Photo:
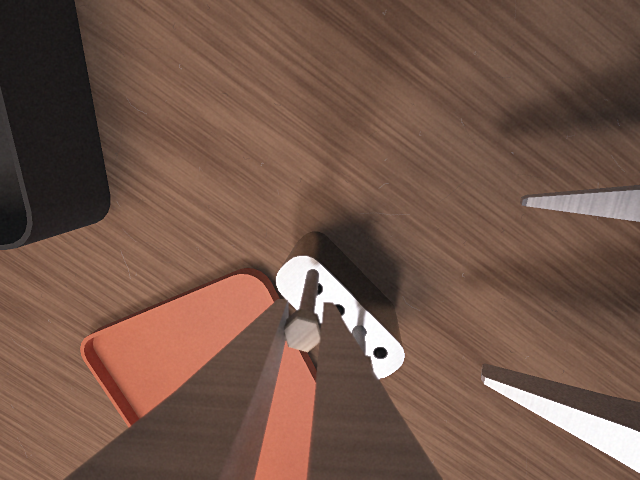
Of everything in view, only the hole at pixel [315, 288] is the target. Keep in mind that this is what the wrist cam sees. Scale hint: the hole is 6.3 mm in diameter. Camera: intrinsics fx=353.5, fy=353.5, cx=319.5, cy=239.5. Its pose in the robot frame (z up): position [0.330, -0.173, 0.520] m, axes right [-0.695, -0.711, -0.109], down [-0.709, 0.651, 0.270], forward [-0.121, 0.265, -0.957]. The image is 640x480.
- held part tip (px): (312, 275)
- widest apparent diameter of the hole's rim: 14 px
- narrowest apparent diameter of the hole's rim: 12 px
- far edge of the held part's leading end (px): (311, 280)
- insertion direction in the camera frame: [0.11, -0.27, 0.96]
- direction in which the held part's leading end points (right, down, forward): [0.05, -0.27, 0.96]
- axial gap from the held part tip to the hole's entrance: 7.2 mm
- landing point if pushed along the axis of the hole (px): (314, 269)
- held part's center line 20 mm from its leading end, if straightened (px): (306, 294)
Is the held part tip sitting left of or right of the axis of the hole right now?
left
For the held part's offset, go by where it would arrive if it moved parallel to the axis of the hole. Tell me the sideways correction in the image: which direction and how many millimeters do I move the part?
Right, 3.1 mm
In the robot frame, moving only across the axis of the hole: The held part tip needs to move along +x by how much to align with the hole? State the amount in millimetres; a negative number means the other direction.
-7.0
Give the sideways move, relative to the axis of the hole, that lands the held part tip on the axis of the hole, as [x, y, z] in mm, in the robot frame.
[-7.0, 6.4, 0.0]
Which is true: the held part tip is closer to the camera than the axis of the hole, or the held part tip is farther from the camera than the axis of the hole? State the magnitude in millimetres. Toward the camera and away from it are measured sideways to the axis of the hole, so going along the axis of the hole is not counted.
9.0 mm closer
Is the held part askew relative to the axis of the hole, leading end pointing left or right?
left
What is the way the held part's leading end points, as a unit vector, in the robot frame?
[0.05, 0.04, -1.00]
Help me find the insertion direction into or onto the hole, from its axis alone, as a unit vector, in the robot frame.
[0.00, 0.00, -1.00]
